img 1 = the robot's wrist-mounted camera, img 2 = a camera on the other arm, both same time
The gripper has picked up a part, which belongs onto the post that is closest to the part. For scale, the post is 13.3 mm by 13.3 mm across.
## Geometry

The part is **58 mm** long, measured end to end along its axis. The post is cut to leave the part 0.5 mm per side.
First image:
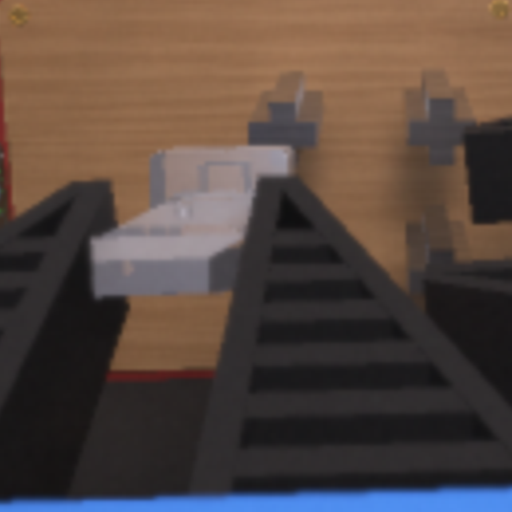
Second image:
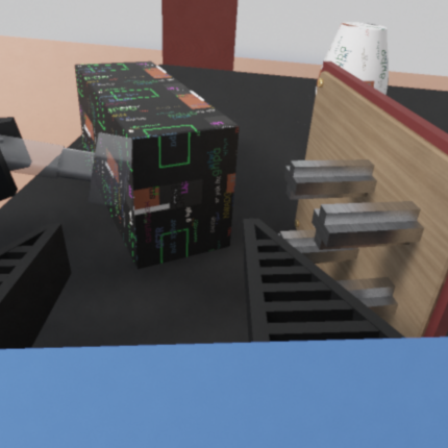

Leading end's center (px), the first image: [230, 211]
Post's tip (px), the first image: [282, 135]
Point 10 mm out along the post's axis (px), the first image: [278, 148]
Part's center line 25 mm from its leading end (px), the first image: [205, 232]
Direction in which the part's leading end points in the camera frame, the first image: [-0.02, -0.02, 1.00]
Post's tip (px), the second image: [290, 180]
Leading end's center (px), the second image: [127, 172]
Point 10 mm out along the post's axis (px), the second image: [263, 181]
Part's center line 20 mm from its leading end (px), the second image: [65, 162]
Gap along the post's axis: 5.7 cm
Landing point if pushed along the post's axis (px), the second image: [289, 169]
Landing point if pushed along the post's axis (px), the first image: [267, 119]
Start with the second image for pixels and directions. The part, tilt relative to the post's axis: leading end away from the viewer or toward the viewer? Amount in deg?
Away, 6°
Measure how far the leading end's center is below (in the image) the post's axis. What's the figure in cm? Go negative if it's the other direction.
-0.4
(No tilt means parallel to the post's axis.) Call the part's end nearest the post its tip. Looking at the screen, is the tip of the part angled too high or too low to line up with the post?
Too low
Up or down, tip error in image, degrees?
Down 10°
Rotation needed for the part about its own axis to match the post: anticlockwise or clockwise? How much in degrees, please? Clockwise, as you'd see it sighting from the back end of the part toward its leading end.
Clockwise, 1°
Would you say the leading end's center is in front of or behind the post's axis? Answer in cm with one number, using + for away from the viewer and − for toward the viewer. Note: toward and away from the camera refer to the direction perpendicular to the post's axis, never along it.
0.1
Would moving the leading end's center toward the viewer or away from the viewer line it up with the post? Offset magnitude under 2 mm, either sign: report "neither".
neither
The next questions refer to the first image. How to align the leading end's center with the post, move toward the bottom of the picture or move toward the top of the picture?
Down
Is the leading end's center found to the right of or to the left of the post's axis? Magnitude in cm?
Left, 0.3 cm
